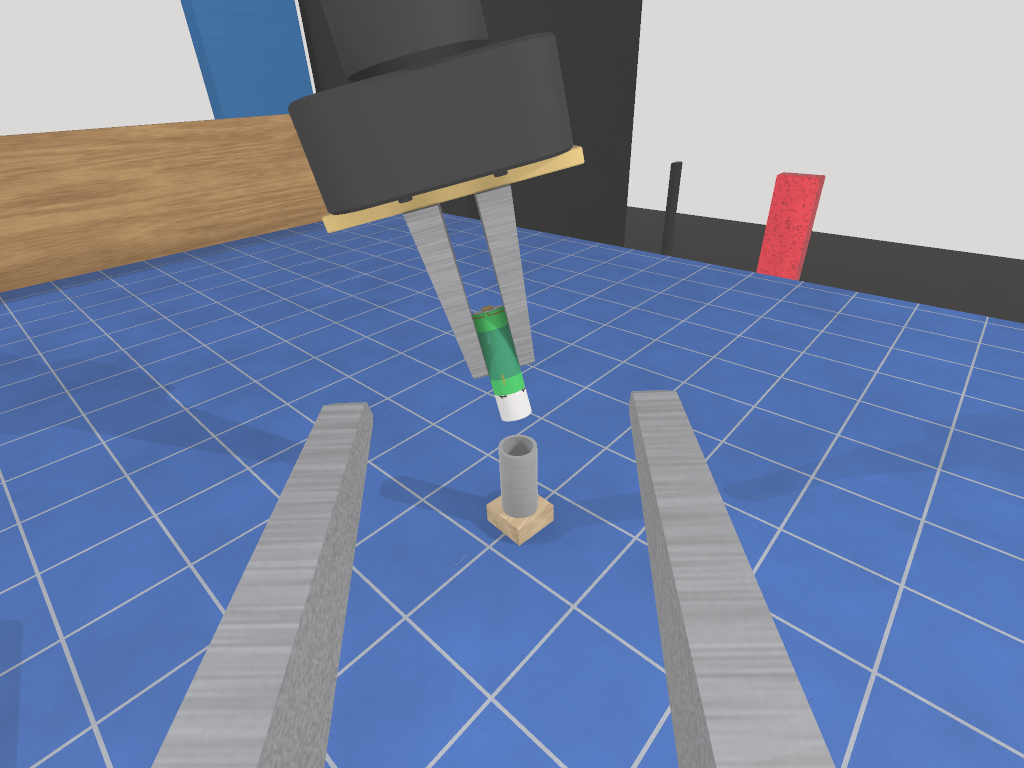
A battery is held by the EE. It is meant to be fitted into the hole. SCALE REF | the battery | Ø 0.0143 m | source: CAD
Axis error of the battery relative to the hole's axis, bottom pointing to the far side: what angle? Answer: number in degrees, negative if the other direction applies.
-15
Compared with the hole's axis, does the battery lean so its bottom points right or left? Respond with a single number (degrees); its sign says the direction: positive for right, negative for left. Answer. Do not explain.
+13
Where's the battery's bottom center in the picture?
[516, 415]
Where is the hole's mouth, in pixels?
[517, 446]
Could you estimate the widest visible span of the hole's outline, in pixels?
32 px
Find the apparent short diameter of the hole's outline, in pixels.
19 px
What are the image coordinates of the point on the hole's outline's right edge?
[533, 445]
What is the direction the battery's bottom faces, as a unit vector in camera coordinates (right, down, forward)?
[0.26, 0.93, 0.26]
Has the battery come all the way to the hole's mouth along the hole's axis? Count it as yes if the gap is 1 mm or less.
No
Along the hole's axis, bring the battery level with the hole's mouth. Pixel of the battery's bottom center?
[517, 446]
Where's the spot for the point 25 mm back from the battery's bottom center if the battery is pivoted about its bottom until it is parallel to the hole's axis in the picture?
[515, 367]
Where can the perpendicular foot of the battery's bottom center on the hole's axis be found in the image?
[516, 415]
